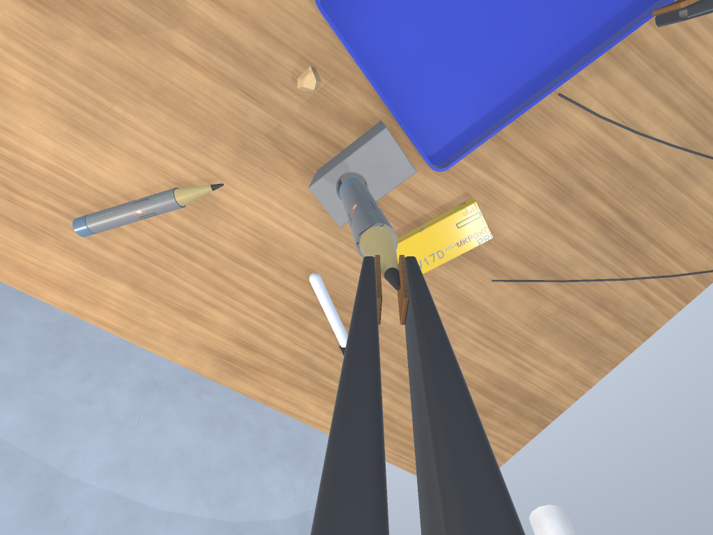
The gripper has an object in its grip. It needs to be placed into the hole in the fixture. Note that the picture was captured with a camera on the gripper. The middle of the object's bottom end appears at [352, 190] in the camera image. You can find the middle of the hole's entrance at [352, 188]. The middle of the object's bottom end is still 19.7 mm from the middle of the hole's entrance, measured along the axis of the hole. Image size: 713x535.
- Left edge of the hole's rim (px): [337, 188]
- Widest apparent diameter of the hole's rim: 30 px
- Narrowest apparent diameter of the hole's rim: 29 px
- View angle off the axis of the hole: 12.9°
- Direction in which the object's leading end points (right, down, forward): [-0.12, -0.40, 0.91]
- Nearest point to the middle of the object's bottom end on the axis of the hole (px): [352, 194]
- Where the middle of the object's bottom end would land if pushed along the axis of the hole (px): [353, 184]
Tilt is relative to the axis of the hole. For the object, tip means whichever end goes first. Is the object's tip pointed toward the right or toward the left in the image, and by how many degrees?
Toward the left, 6.8°
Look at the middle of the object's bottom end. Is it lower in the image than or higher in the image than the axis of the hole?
Higher
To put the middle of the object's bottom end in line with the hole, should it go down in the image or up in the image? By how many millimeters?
Down, 3 mm
